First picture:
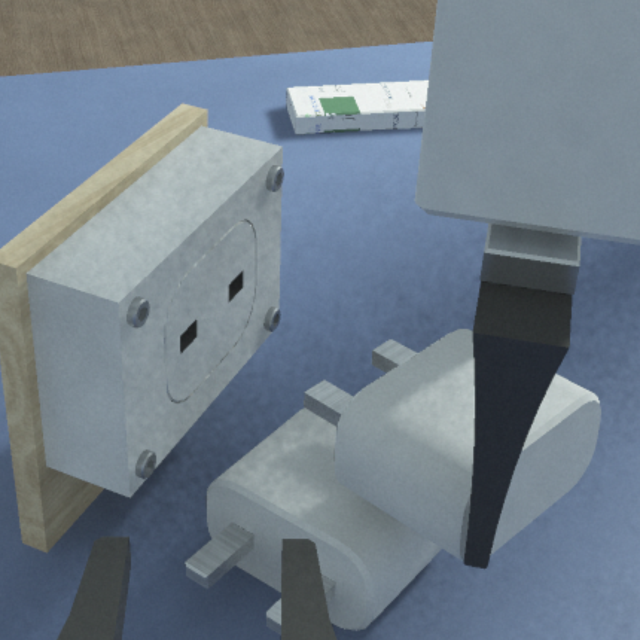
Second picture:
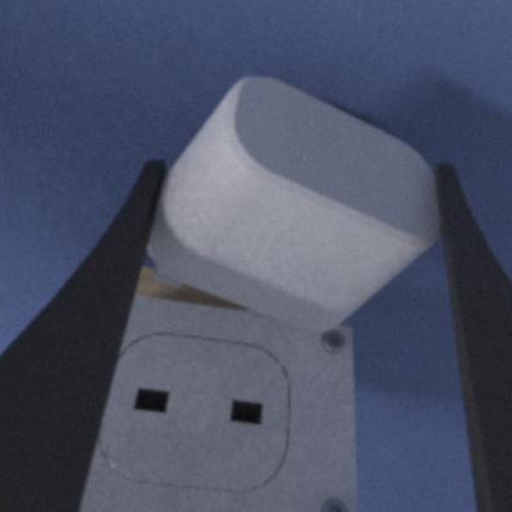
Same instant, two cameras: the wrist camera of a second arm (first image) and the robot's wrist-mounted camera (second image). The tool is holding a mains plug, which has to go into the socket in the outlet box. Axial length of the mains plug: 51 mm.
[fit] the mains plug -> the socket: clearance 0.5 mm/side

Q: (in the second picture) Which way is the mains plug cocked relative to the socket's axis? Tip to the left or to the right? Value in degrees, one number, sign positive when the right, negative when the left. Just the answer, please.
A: -18.1

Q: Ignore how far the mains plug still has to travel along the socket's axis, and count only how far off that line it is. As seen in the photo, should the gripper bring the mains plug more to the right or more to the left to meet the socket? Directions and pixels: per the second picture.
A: It should bring it more to the right.

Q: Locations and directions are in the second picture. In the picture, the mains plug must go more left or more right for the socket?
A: More right

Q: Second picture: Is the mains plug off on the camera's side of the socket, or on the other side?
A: the other side

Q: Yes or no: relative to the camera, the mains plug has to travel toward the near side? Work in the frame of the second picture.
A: Yes

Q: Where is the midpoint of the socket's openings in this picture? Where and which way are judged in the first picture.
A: (213, 310)

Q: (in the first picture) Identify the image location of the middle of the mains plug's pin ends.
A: (346, 371)

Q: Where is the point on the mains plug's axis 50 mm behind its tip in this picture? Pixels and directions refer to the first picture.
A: (533, 477)

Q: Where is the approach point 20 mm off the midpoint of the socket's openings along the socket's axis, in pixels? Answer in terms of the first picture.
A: (293, 335)

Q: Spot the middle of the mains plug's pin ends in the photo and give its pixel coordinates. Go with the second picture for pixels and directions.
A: (213, 293)

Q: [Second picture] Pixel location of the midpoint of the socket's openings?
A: (199, 406)

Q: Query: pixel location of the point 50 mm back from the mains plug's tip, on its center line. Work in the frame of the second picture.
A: (340, 158)

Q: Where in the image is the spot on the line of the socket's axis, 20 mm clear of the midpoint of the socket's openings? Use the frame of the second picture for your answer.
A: (214, 359)

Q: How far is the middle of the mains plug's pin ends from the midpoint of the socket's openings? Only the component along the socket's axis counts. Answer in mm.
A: 32 mm

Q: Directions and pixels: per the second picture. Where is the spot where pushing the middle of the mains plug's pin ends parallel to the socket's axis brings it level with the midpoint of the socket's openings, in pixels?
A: (191, 371)

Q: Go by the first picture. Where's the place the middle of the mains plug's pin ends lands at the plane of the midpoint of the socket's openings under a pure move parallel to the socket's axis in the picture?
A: (220, 331)

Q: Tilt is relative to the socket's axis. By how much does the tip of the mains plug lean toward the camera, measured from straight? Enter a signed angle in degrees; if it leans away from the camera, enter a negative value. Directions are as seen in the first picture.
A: -15.1°

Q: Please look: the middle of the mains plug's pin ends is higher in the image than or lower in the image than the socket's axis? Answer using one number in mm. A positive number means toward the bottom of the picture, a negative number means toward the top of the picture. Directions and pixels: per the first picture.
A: 4

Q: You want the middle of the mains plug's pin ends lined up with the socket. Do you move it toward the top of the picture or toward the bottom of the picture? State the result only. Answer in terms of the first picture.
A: up
